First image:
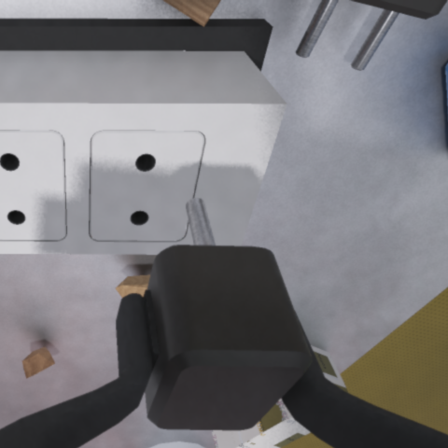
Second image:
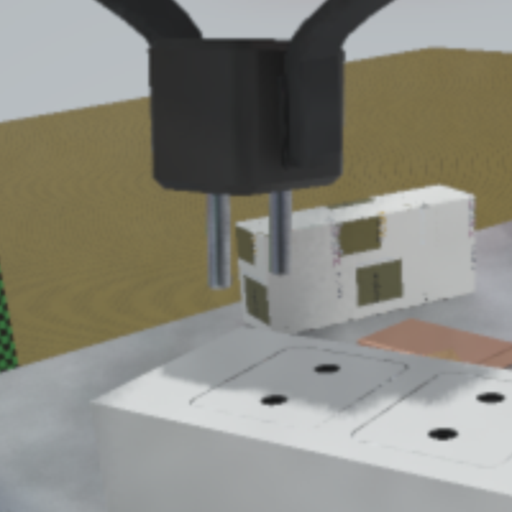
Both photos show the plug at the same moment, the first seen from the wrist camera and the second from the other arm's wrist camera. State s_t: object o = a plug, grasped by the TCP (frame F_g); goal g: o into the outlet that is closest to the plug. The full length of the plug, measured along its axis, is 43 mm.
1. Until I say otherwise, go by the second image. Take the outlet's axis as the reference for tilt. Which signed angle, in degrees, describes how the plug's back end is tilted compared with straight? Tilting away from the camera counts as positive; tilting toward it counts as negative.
+6°

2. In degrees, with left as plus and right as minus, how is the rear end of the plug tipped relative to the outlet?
-4°

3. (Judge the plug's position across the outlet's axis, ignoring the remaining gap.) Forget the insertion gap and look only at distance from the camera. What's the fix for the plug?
Move it toward the camera.

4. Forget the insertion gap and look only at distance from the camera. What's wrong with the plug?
Too far from the camera.

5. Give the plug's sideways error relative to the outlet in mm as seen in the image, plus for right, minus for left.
-8.4 mm
